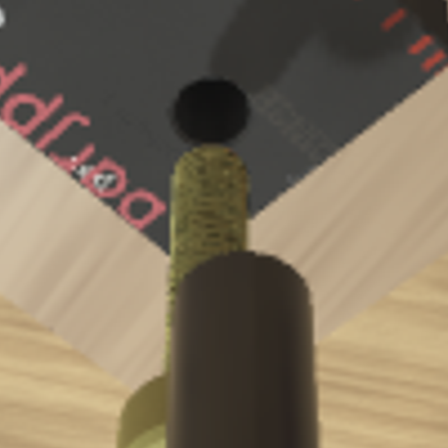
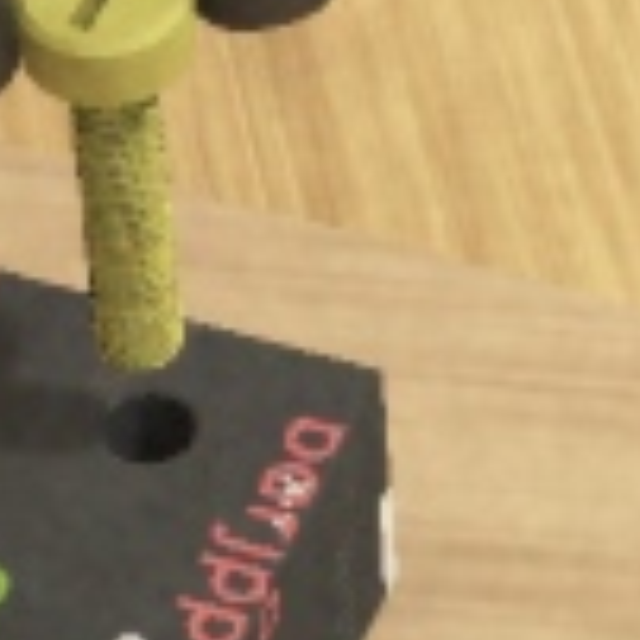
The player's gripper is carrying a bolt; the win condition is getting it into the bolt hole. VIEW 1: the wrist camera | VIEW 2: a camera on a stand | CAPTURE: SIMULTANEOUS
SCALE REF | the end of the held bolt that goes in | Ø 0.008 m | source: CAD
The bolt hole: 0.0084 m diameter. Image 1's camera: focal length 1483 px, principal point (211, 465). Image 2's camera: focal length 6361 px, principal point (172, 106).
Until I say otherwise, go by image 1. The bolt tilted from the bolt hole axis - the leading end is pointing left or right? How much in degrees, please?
0°
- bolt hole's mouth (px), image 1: (211, 114)
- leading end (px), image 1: (210, 175)
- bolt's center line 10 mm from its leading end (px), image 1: (209, 234)
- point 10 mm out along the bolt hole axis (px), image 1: (211, 167)
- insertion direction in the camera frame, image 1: [0.01, -0.72, 0.70]
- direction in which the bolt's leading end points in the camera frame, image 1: [0.01, -0.72, 0.70]
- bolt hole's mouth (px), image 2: (148, 425)
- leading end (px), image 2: (139, 340)
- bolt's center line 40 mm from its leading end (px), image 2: (106, 26)
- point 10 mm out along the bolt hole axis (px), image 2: (140, 351)
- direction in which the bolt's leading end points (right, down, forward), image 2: [0.07, 0.69, 0.72]
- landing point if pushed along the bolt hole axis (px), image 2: (148, 425)
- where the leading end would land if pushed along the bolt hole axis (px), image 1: (211, 114)
